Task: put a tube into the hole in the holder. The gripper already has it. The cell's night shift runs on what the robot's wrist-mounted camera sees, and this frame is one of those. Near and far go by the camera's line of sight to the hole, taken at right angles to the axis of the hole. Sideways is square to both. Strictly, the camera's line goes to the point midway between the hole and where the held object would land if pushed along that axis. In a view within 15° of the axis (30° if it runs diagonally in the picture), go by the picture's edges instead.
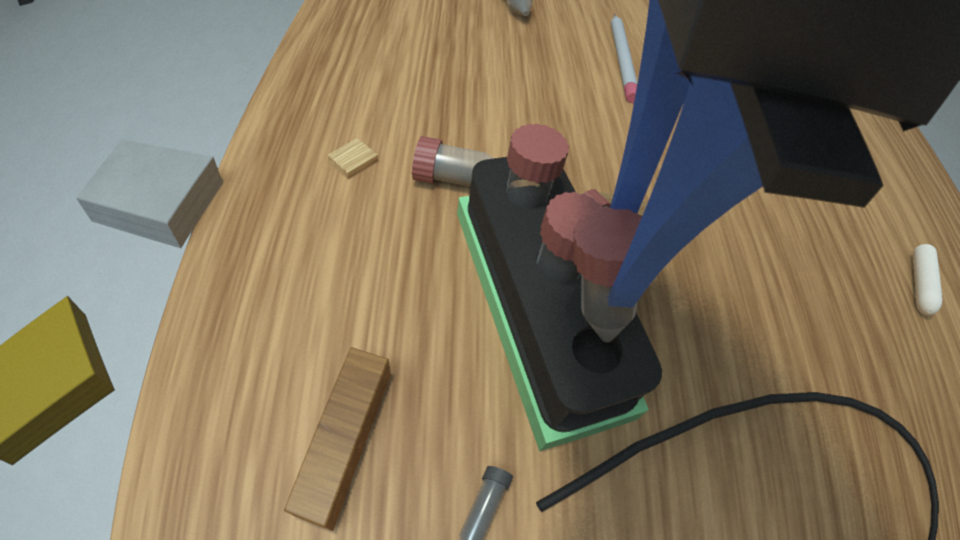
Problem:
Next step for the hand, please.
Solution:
Tilt the tube's tail end 18° to the right, pivoting on its tip. Move the tube 5.7 mm nearer to the camera. Then guide it straight in.
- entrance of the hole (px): (597,348)
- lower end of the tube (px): (607,336)
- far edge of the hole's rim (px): (610,330)
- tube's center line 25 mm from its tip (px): (609,296)
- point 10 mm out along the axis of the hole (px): (605,337)
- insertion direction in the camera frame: [-0.10, 0.55, 0.83]
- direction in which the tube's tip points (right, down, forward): [0.15, 0.69, 0.71]
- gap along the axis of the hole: 2.4 mm
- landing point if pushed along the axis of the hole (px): (605,339)
